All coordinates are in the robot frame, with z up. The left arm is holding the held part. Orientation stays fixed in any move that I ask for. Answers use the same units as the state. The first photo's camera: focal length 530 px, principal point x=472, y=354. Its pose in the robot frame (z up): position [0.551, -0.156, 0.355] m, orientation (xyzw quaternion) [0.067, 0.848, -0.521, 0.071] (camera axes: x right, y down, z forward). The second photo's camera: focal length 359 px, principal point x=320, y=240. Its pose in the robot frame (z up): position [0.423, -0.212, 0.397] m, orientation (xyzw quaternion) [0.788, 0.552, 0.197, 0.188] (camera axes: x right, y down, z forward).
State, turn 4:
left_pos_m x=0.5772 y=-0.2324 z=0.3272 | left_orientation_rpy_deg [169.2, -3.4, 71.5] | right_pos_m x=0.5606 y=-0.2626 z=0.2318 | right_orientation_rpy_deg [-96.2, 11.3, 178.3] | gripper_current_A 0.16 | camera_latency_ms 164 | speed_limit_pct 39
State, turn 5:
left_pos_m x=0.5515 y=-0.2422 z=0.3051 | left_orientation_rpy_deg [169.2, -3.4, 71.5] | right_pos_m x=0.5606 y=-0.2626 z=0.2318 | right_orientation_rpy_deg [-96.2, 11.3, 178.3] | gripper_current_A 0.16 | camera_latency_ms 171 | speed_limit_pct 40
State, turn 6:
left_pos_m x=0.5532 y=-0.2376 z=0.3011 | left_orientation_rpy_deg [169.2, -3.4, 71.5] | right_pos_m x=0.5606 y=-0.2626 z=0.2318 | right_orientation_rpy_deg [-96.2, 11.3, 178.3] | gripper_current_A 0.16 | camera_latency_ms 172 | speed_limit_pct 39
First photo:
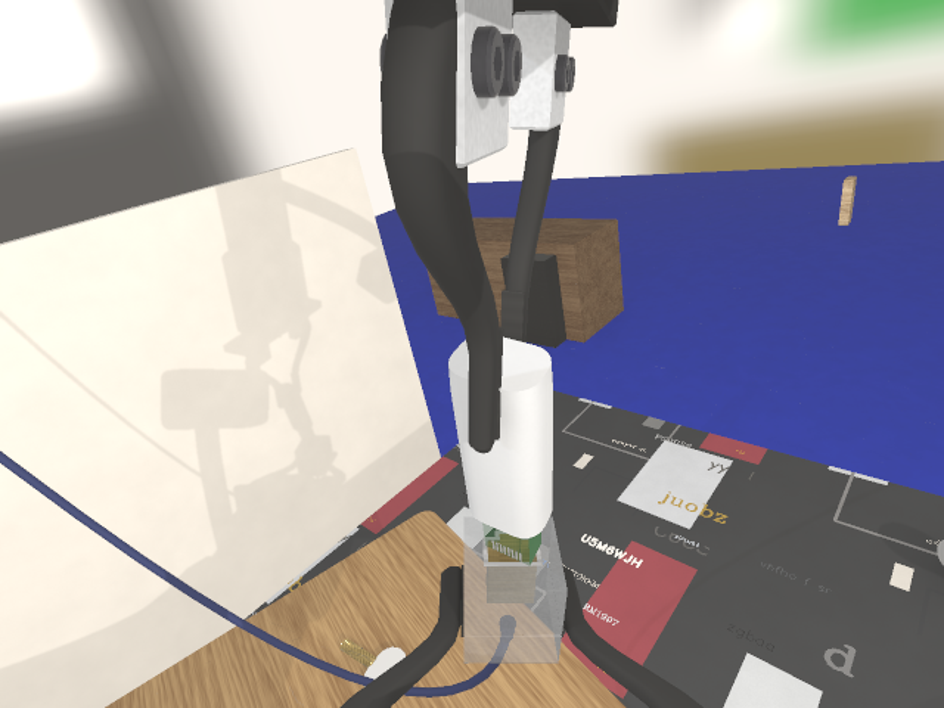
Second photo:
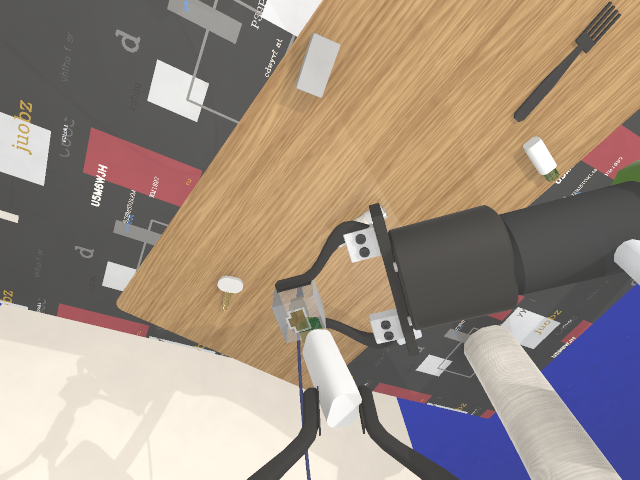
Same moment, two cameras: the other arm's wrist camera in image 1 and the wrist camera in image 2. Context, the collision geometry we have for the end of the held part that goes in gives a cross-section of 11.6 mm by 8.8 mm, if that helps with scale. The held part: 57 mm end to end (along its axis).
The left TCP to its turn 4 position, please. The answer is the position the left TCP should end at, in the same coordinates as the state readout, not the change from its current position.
x=0.5772 y=-0.2324 z=0.3272

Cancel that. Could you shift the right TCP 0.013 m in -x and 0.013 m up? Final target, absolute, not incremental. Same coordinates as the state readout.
x=0.5476 y=-0.2626 z=0.2448

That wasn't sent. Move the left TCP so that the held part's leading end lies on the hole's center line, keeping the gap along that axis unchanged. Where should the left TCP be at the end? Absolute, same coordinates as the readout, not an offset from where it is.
x=0.5528 y=-0.2430 z=0.3010
